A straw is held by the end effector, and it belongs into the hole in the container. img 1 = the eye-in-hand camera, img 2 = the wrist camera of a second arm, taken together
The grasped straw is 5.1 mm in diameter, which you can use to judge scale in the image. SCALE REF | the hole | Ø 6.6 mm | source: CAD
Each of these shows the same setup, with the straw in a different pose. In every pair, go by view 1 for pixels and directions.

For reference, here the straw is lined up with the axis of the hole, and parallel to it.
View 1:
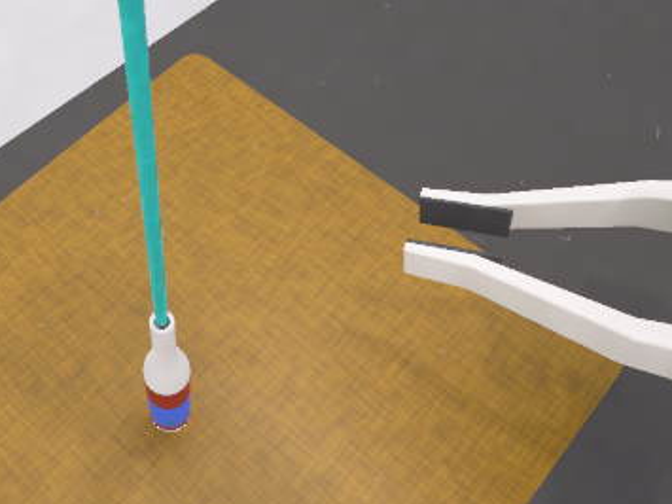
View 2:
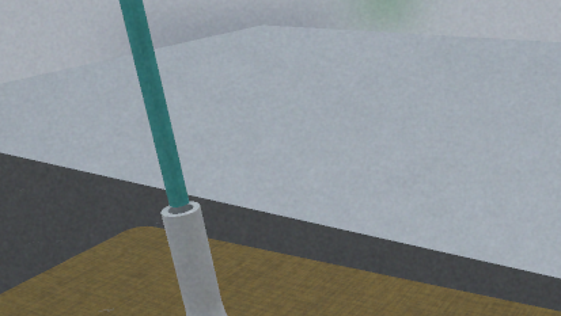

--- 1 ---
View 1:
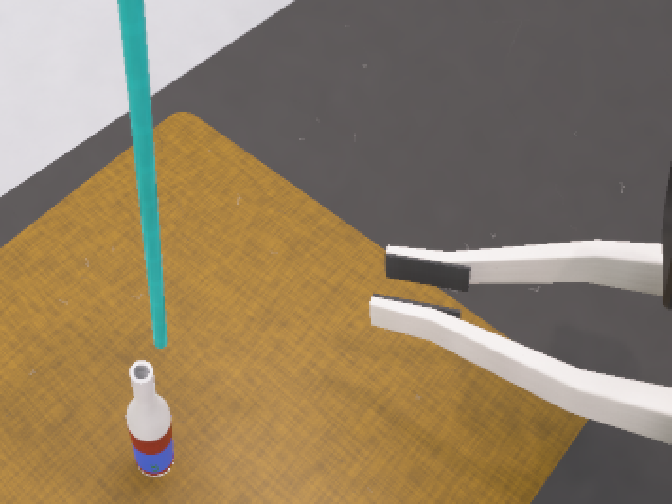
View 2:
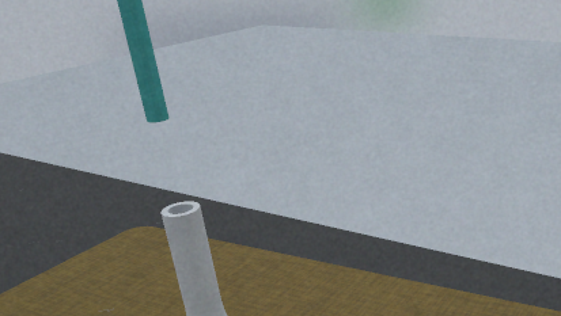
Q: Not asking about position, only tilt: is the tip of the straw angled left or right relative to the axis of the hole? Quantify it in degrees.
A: 0°
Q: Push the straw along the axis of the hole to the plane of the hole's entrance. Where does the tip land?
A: (163,370)

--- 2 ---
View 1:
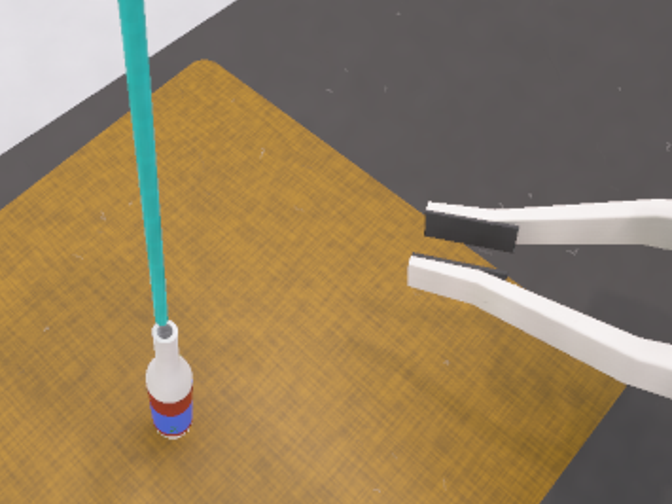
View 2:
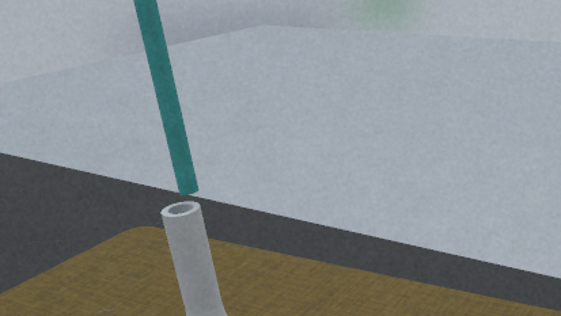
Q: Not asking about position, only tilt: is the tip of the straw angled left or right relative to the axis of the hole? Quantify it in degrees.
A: 0°
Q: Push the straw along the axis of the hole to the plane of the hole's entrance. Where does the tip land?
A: (162,324)

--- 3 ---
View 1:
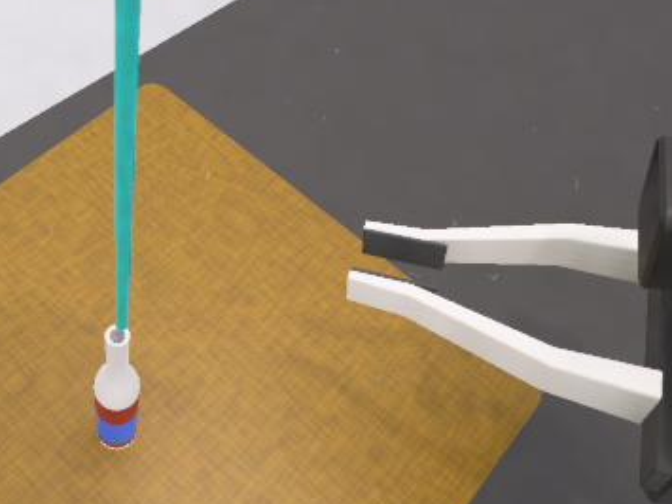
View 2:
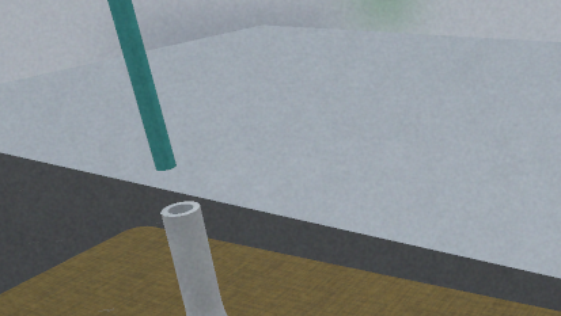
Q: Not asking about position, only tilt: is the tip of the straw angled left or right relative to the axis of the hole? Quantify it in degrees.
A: 0°
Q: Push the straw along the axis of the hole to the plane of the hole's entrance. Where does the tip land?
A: (121,337)

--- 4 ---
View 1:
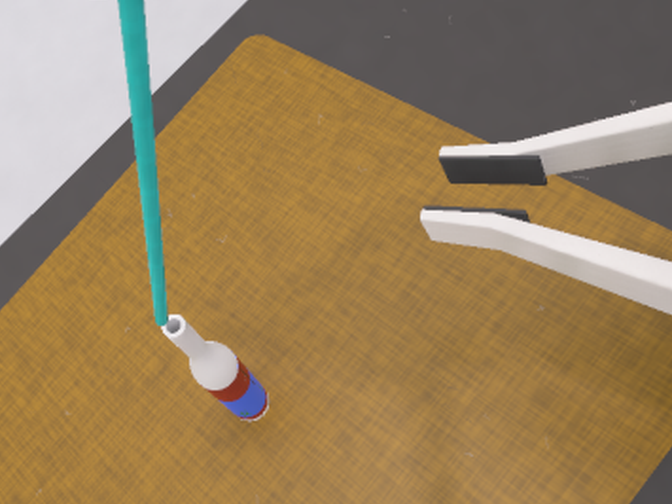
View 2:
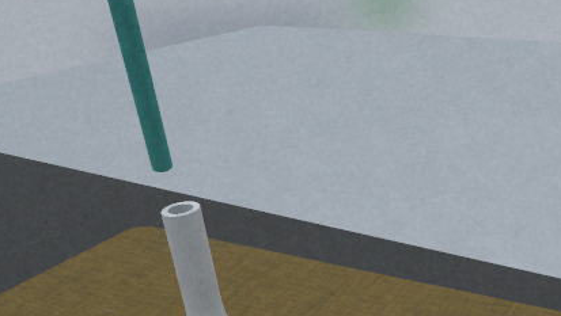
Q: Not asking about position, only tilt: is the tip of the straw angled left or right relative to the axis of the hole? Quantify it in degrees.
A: left, 18°
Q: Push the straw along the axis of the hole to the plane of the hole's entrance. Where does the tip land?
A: (172,330)

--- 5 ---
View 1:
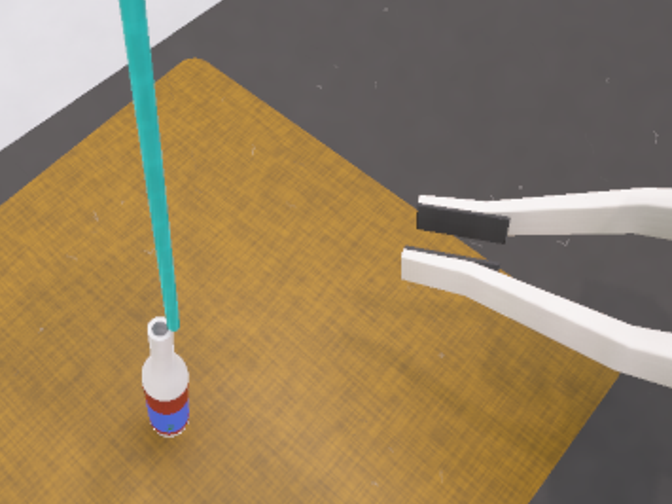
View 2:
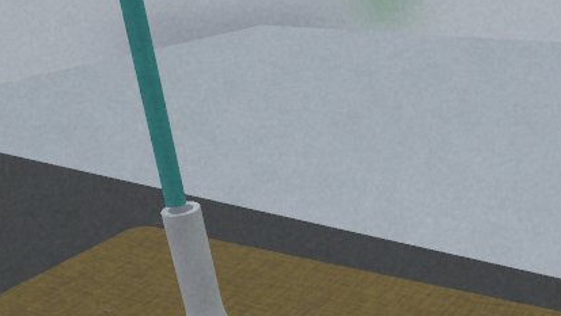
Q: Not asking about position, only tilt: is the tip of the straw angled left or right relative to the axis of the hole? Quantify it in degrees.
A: right, 2°
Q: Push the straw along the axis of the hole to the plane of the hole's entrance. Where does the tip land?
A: (173,329)
